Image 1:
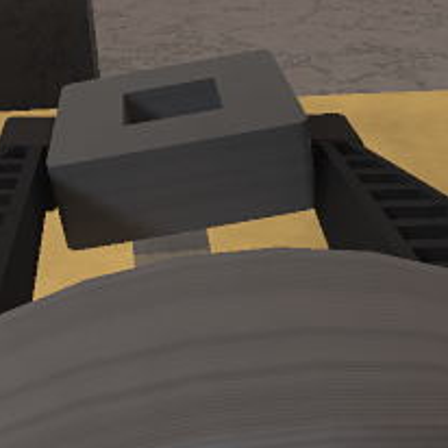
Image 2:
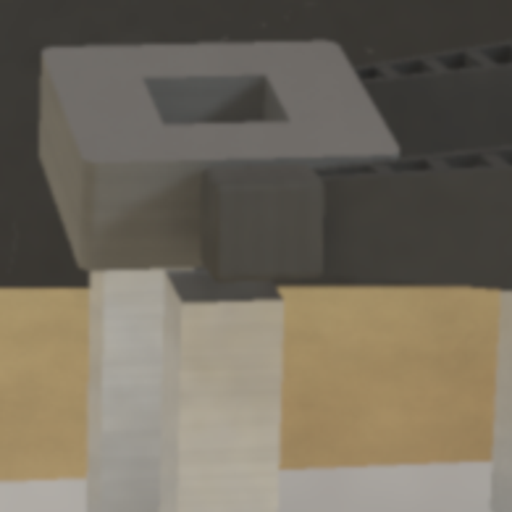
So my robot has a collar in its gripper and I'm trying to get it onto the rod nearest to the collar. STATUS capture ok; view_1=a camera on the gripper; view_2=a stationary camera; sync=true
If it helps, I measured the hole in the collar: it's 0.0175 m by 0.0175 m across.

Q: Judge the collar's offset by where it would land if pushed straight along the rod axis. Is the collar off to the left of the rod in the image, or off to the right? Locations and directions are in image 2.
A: It's off to the left.
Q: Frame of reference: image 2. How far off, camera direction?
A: 3.3 mm too far from the camera.
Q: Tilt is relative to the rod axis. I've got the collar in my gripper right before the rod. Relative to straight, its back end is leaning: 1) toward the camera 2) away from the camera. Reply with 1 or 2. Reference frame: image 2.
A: 1
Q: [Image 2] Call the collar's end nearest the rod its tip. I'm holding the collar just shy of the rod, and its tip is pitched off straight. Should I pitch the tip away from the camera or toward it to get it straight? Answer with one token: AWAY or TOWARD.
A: TOWARD
